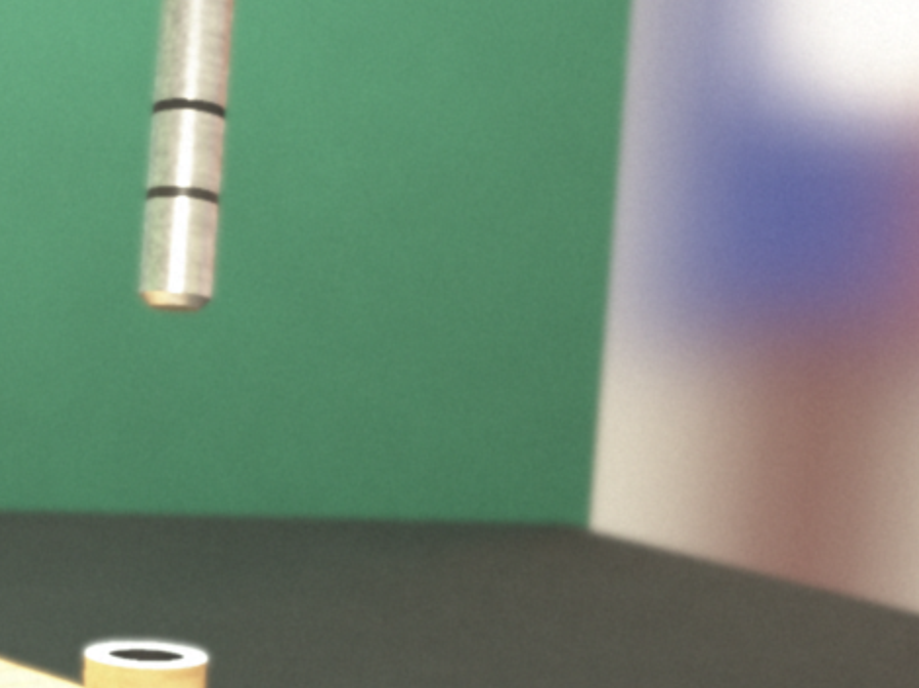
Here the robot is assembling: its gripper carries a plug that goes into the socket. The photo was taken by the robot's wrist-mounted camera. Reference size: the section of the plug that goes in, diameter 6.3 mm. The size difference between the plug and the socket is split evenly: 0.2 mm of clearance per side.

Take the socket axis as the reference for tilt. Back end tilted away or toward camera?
away

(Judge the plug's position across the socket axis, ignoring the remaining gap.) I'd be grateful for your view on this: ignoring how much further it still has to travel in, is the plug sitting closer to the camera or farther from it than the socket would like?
farther

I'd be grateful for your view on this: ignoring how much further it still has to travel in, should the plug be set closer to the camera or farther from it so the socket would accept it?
closer

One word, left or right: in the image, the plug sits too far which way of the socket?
right

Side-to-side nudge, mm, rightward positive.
-1.0 mm
